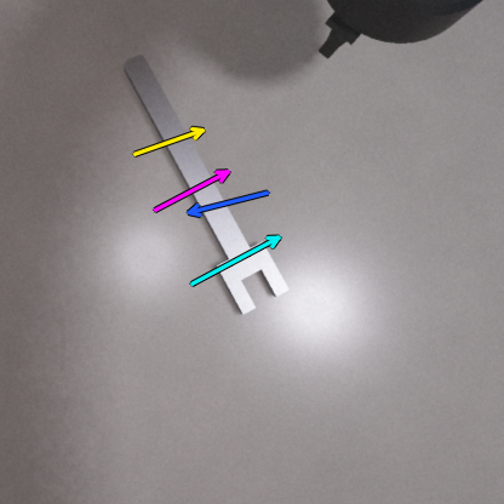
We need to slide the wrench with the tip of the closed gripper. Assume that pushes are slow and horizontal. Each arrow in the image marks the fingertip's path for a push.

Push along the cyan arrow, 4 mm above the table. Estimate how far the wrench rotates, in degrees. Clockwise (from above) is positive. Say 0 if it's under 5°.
-29
